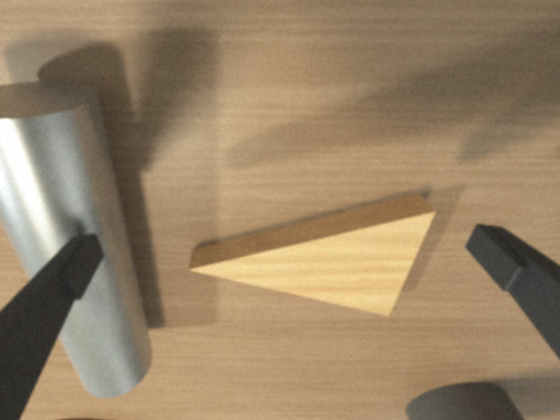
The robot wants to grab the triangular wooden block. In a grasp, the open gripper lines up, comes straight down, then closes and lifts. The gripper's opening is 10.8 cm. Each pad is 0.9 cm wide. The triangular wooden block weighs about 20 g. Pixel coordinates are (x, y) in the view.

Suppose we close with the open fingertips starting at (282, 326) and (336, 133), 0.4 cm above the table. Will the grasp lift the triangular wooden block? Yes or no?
Yes
